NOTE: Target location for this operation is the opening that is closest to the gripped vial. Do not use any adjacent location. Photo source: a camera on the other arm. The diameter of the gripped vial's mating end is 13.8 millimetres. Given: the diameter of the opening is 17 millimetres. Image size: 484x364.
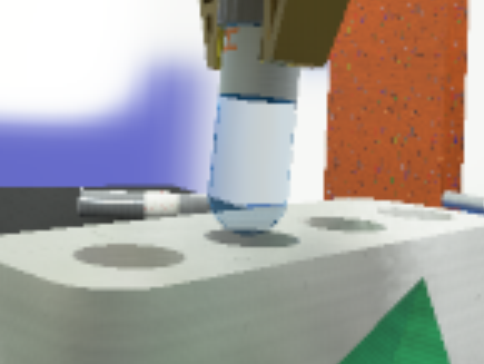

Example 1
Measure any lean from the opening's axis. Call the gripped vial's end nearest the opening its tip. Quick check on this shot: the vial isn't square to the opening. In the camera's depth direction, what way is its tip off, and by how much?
Toward the camera, 5°

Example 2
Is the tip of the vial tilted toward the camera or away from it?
toward

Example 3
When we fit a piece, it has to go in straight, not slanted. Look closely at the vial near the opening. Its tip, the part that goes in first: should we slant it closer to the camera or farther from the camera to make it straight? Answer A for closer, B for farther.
B

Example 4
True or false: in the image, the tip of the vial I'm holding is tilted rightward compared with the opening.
False

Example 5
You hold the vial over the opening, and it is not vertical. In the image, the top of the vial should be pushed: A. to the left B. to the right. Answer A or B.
A

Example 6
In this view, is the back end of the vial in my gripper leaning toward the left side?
No

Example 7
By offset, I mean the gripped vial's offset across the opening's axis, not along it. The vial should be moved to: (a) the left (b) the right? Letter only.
b

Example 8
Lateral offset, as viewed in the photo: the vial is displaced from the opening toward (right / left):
Left

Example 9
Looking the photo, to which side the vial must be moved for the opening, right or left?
Right
